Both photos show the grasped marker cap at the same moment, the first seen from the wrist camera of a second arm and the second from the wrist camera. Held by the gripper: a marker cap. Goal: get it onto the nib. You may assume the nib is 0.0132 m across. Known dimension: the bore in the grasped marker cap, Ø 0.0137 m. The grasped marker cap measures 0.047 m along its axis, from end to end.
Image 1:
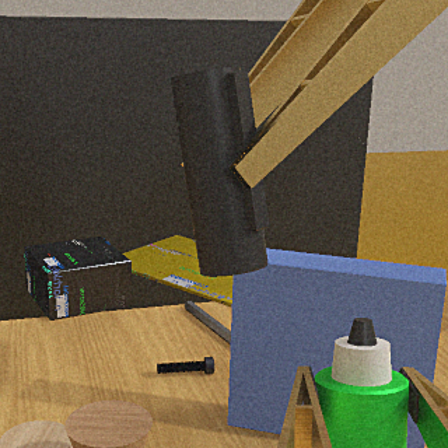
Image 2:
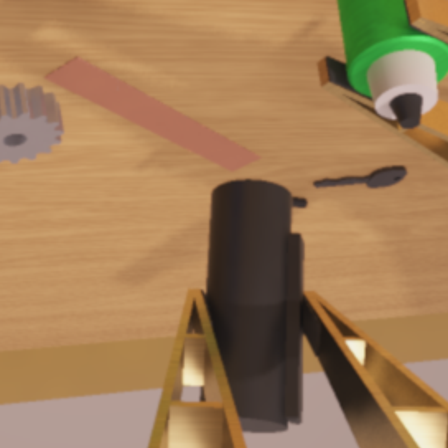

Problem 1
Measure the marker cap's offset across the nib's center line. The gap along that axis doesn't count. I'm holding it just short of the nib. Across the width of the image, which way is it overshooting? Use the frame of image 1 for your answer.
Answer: To the left.
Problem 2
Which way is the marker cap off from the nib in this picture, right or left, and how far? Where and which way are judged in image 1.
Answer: Left, 30 mm
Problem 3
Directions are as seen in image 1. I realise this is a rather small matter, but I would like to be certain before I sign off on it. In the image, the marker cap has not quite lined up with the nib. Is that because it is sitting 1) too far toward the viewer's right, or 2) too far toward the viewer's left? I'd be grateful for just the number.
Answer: 2
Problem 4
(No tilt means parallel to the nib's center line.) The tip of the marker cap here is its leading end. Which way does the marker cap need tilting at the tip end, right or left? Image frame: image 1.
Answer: Left
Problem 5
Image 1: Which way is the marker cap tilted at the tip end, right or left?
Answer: Right
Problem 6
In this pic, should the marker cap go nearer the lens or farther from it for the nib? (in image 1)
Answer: Nearer
